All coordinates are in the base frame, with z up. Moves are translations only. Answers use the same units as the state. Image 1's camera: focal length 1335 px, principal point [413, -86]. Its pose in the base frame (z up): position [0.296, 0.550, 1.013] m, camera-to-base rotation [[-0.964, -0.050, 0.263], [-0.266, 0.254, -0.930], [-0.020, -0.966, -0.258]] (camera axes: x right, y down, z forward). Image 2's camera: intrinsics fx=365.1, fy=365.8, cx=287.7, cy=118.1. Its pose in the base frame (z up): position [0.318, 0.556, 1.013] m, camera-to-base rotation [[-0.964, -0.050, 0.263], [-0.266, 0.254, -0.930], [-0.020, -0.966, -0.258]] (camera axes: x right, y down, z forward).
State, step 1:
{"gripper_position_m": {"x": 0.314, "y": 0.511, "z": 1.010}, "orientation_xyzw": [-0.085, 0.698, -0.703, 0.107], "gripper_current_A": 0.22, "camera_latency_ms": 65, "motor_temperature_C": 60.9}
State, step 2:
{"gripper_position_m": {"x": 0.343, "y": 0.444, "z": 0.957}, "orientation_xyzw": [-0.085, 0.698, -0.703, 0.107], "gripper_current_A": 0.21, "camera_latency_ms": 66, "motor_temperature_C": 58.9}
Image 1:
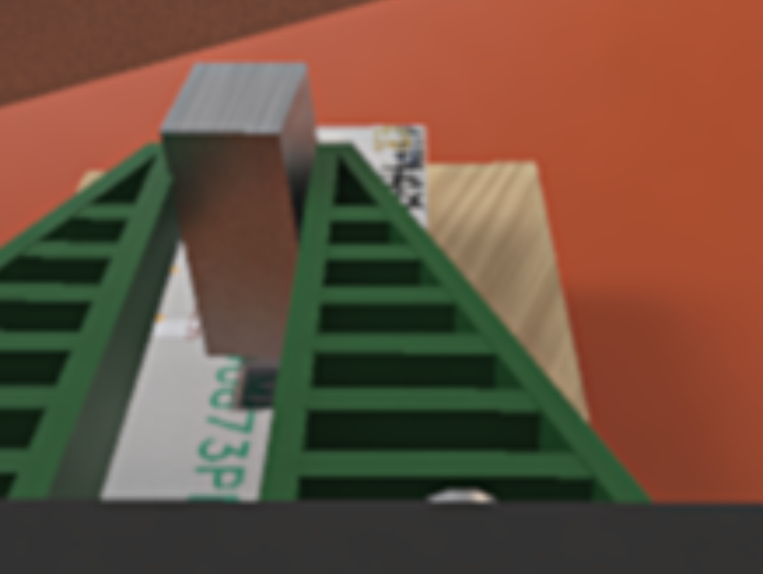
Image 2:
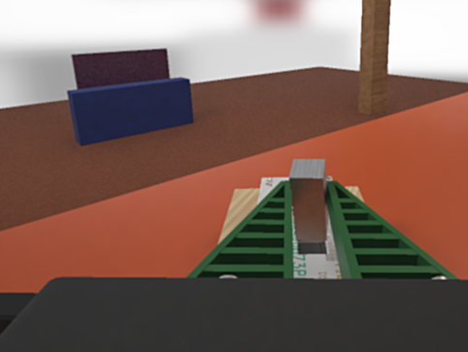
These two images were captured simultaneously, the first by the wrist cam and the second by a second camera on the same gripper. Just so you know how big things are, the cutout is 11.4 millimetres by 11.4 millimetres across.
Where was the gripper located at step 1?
{"x": 0.314, "y": 0.511, "z": 1.010}
